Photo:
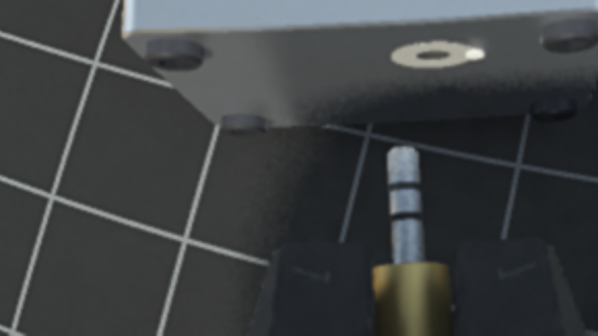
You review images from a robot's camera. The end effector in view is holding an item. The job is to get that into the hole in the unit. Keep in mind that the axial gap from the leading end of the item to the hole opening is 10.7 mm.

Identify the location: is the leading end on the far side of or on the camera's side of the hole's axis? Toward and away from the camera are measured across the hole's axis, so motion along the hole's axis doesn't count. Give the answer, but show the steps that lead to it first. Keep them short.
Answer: Leading end at (402, 149), hole at (433, 55)
Gap along the axis ≈ 10.7 mm
Pushed straight in, it lands at (398, 61)
Its miss has a component of 4.7 px away from the camera
Scale that way ≈ 2.43 px/mm
Offset = 4.7 / 2.43 = 1.9 mm
=> far side
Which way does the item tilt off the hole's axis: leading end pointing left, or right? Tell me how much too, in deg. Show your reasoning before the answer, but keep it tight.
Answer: Leading end at (402, 149)
20 mm back along its center line: (413, 321)
If it were straight, that would be at (412, 322)
The difference has a component of 1.8 px right
At about 9.24 px/mm, that's 1.8 / 9.24 = 0.2 mm
Its tail end leans asin(0.2 / 20) = 1° that way, so its leading end points left
=> left, 1 degree
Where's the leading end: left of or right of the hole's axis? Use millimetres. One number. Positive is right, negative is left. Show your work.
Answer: Leading end at (402, 149), hole at (433, 55)
Gap along the axis ≈ 10.7 mm
Pushed straight in, it lands at (398, 61)
Its miss has a component of 35.2 px left
Scale that way ≈ 8.58 px/mm
Offset = 35.2 / 8.58 = 4.1 mm
=> -4.1
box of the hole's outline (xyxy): [416, 50, 450, 60]
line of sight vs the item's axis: 75 degrees
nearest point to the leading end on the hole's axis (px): (438, 144)
